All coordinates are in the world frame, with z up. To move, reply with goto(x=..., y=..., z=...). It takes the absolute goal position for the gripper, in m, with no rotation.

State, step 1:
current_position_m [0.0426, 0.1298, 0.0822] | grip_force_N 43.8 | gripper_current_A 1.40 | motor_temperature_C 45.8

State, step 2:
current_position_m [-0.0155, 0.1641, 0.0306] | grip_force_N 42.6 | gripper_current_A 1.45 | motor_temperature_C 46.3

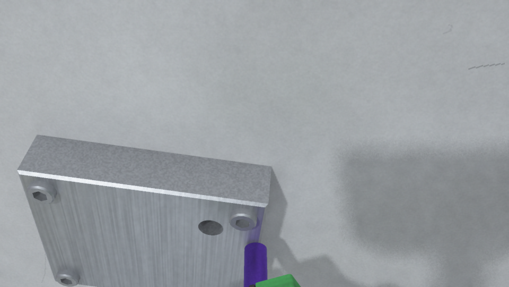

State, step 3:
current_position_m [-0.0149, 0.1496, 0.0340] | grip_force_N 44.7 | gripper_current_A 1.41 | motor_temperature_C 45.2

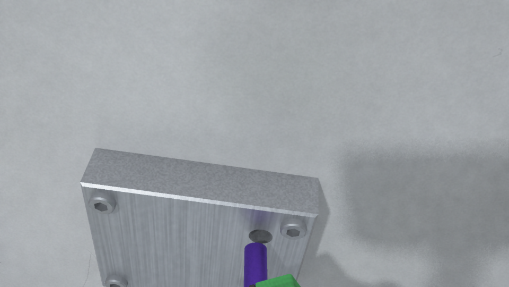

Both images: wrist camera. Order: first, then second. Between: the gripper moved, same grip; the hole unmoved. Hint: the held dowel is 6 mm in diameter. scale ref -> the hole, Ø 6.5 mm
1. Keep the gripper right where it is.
goto(x=-0.0149, y=0.1496, z=0.0340)
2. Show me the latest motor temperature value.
45.2 C
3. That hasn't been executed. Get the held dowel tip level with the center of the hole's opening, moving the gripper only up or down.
goto(x=-0.0149, y=0.1496, z=0.0302)
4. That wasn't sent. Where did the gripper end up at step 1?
[0.0426, 0.1298, 0.0822]
